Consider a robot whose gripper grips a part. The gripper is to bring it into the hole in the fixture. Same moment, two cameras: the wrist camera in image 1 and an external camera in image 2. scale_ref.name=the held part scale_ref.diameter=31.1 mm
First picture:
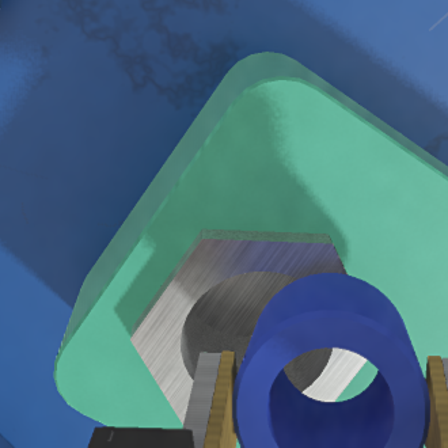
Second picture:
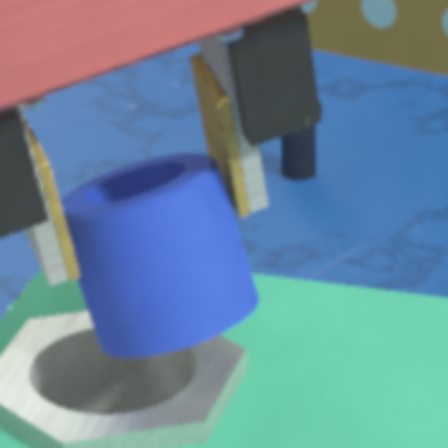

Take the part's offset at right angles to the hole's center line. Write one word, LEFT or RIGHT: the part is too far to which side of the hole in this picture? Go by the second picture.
RIGHT
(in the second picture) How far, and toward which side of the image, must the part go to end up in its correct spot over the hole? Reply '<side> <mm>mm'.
left 13.0mm
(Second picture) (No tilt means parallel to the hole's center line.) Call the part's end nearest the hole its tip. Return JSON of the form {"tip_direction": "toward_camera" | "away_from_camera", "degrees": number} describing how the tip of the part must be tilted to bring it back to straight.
{"tip_direction": "away_from_camera", "degrees": 12.4}
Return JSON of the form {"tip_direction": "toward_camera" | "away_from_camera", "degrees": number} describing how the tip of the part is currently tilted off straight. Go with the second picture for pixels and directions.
{"tip_direction": "toward_camera", "degrees": 12.4}
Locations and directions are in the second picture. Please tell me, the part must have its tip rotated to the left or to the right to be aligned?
To the left.
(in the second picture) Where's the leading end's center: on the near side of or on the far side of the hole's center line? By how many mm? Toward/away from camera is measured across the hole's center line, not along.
far side, 4.2 mm
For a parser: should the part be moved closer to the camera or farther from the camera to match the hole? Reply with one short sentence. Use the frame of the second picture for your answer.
It should be moved closer to the camera.
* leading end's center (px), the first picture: (330, 351)
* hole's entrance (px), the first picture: (258, 341)
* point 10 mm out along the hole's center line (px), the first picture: (262, 371)
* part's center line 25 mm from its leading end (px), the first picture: (330, 404)
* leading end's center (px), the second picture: (179, 321)
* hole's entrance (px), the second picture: (112, 368)
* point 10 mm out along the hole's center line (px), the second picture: (109, 322)
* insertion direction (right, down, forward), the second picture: [0.03, 0.83, 0.56]
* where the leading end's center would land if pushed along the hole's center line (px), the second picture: (181, 352)
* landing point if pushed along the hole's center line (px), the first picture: (324, 333)
